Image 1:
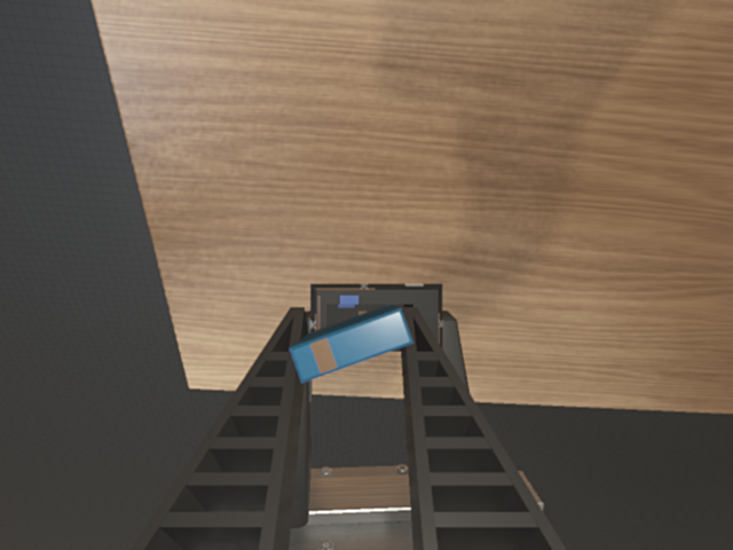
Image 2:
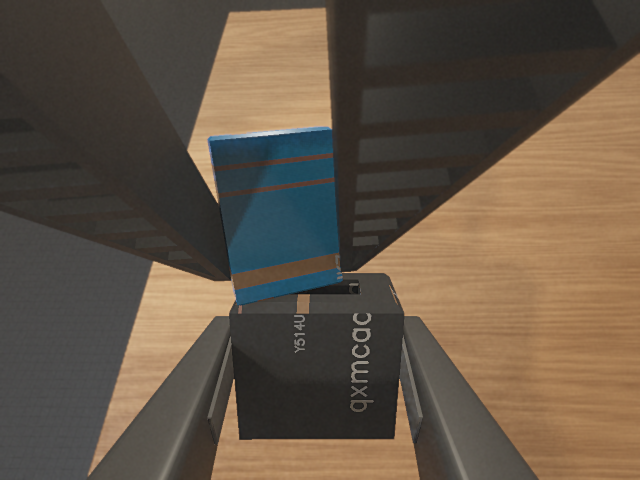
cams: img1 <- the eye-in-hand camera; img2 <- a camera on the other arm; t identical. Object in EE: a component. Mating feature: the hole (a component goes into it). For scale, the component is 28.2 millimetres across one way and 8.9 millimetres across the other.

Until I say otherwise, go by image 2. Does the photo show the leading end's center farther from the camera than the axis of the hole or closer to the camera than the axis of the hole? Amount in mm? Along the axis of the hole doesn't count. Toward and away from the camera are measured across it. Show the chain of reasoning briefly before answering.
Leading end at [288, 288], hole at [308, 286]
Gap along the axis ≈ 1.3 mm
Pushed straight in, it lands at [288, 292]
Its miss has a component of 5.6 px closer to the camera
Scale that way ≈ 1.61 px/mm
Offset = 5.6 / 1.61 = 3.5 mm
Answer: 3.5 mm closer
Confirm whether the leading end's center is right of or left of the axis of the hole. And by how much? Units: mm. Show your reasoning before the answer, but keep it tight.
Leading end at [288, 288], hole at [308, 286]
Gap along the axis ≈ 1.3 mm
Pushed straight in, it lands at [288, 292]
Its miss has a component of 20.0 px left
Scale that way ≈ 3.63 px/mm
Offset = 20.0 / 3.63 = 5.5 mm
Answer: 5.5 mm left
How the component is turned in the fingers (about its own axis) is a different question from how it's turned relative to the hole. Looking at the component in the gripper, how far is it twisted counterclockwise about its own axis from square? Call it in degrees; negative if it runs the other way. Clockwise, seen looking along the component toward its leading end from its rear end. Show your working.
Across its leading end, its midline runs from [238, 299] to [334, 277]
Square in the fingers, that would run from [239, 292] to [337, 284]
So it's rolled about 20° counterclockwise
Answer: 20
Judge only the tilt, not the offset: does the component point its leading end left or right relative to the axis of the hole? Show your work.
Leading end at [288, 288]
30 mm back along its center line: [275, 177]
If it were straight, that would be at [285, 177]
The difference has a component of 10.4 px left
At about 4.1 px/mm, that's 10.4 / 4.1 = 2.5 mm
Its rear end leans asin(2.5 / 30) = 5° that way, so its leading end points right
Answer: Right
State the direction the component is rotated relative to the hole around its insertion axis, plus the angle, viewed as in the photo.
counterclockwise, 20°
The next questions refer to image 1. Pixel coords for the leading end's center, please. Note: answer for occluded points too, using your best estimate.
[354, 330]
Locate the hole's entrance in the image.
[370, 318]
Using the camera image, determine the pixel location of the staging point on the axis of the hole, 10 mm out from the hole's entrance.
[373, 320]
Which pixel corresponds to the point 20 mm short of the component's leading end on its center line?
[353, 337]
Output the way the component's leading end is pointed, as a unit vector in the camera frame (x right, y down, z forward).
[0.00, 0.03, 1.00]
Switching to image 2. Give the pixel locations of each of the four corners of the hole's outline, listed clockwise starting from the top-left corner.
[259, 279], [358, 279], [361, 294], [253, 294]
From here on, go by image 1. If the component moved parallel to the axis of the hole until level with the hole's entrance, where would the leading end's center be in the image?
[354, 330]
